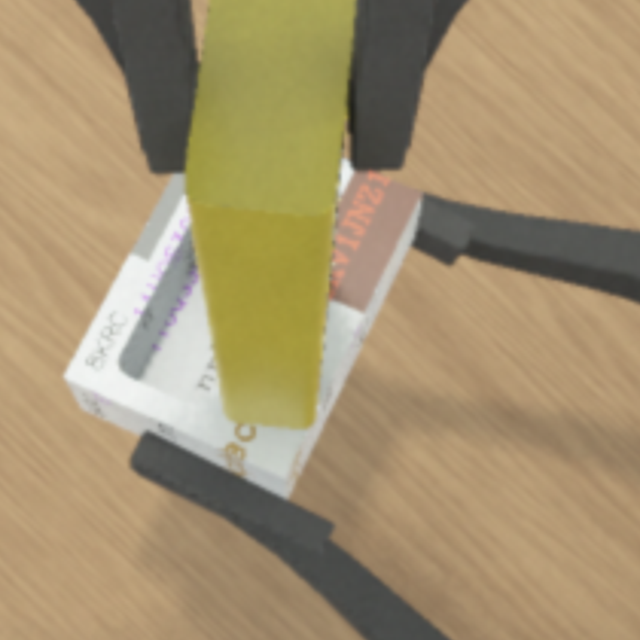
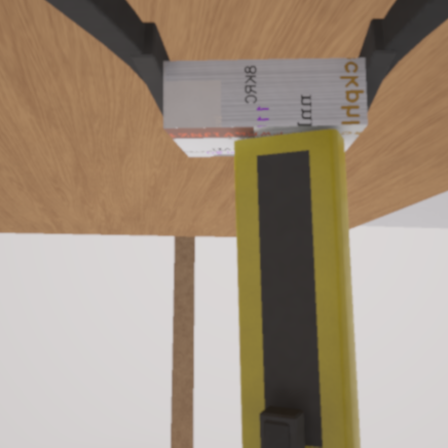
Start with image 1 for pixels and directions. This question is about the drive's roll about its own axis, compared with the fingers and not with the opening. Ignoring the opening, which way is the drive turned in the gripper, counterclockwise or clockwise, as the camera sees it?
It's turned clockwise in the gripper.
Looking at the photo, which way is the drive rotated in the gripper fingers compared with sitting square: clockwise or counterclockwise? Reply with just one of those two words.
clockwise
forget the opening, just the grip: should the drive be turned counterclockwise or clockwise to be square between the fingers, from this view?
counterclockwise
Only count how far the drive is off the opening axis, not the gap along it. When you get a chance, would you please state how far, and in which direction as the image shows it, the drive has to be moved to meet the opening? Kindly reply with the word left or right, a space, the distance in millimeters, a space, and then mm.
left 12 mm
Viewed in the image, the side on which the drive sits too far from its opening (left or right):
Right
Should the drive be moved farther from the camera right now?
Yes
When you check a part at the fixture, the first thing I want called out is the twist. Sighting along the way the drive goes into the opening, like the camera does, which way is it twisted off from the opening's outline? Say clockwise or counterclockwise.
counterclockwise
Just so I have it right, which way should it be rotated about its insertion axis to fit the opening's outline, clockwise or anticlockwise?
Clockwise
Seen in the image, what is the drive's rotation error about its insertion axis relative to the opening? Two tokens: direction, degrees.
anticlockwise 19
